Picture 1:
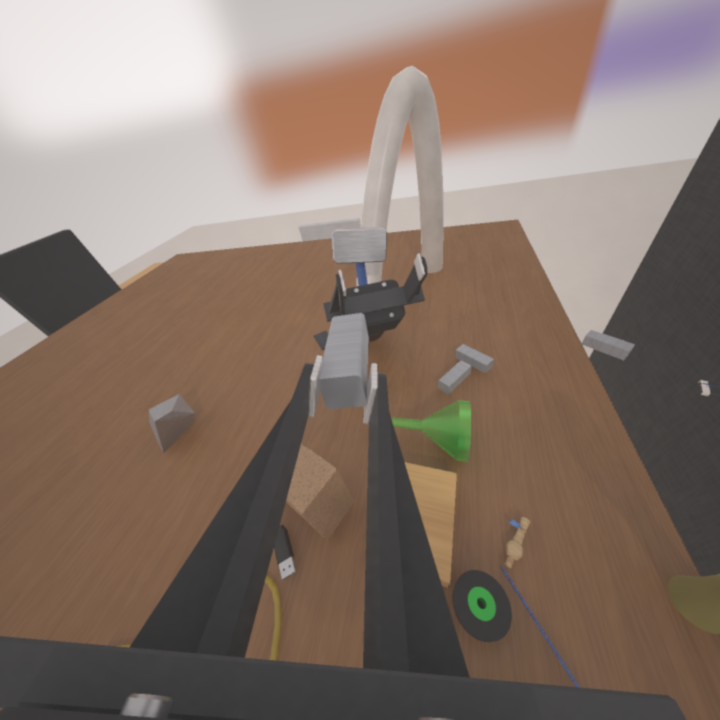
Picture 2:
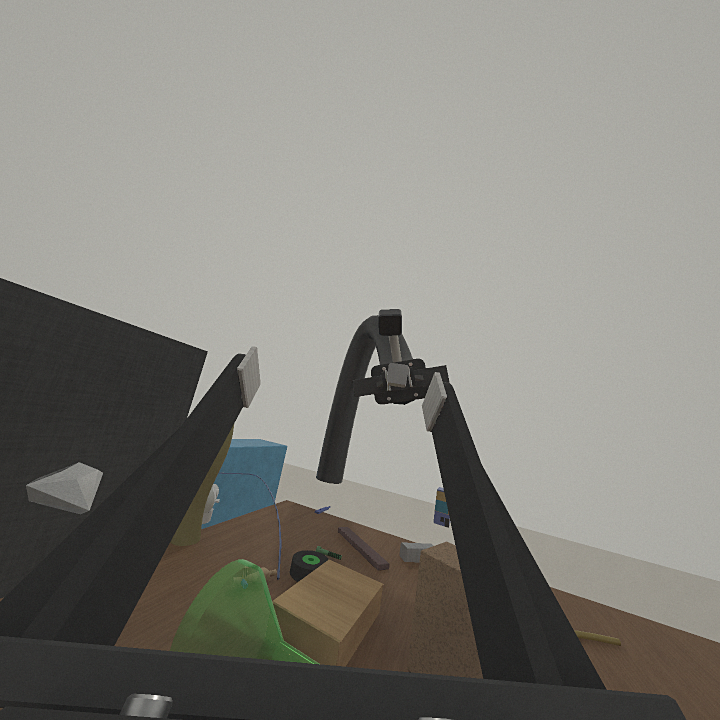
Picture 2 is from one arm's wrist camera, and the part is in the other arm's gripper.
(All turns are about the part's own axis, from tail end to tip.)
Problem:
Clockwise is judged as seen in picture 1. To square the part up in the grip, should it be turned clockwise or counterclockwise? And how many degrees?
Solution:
Clockwise, 18°
